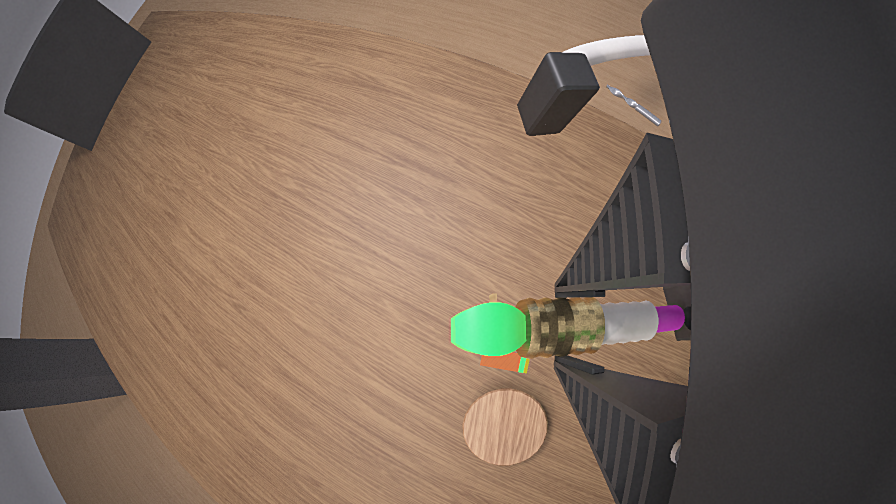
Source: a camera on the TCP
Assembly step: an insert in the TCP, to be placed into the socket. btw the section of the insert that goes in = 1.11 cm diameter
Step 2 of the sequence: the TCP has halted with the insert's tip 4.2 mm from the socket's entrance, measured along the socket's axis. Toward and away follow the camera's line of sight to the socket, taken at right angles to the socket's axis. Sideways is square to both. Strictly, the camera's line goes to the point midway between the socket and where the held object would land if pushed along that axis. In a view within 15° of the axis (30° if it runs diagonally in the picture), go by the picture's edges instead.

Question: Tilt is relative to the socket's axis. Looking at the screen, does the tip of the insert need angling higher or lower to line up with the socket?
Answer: Higher
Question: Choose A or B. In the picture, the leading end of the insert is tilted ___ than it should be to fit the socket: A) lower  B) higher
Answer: A
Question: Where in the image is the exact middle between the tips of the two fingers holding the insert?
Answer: [559, 326]
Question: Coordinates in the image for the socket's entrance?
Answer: [691, 318]
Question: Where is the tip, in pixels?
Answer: [677, 317]
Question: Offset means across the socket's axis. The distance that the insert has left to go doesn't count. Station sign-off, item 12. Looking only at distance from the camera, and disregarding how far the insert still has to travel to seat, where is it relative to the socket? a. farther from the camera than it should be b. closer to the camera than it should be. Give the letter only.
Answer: a
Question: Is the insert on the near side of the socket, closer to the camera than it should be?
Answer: No
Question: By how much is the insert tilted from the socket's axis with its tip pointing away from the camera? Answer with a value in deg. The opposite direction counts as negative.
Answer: +8
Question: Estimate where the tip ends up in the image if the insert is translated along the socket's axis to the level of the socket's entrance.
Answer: [683, 314]
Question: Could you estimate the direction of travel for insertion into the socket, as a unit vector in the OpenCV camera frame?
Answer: [0.97, -0.24, 0.10]
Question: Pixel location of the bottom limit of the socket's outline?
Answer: [695, 330]
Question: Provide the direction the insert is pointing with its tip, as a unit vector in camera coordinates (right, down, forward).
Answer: [0.99, 0.02, 0.13]
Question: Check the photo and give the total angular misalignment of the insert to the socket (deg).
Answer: 15°
